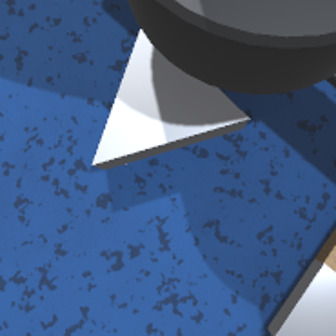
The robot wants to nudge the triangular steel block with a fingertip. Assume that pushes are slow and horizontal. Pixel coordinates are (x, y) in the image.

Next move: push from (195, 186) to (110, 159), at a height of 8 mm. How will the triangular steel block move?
It slides, and turns clockwise by about 25° (seen from above).
